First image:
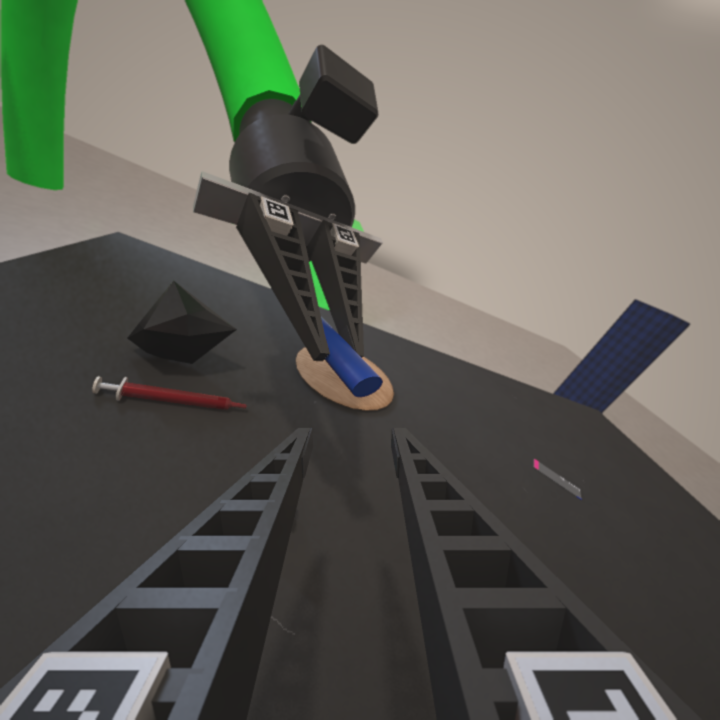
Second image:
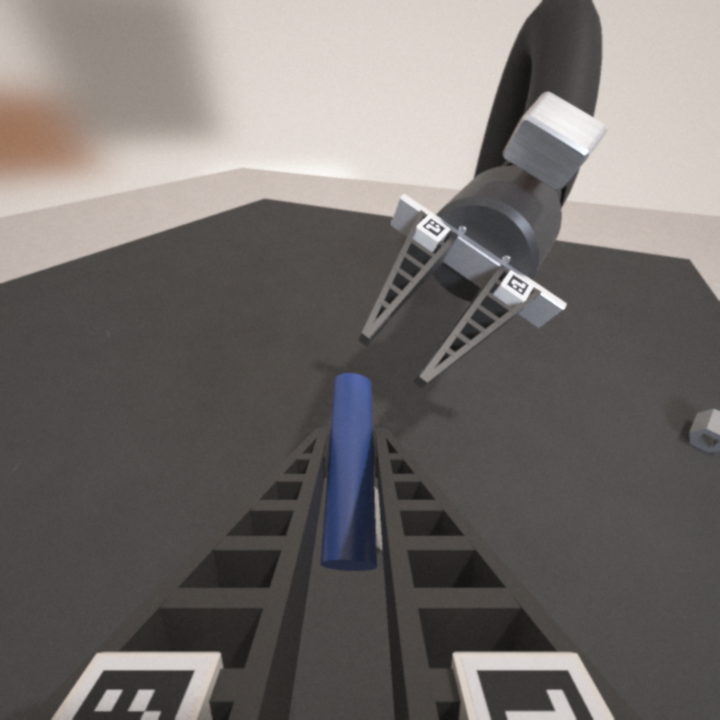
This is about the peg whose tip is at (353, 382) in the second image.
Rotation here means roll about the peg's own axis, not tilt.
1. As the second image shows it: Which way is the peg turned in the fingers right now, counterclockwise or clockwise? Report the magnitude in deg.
17° clockwise
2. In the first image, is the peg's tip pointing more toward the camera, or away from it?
toward
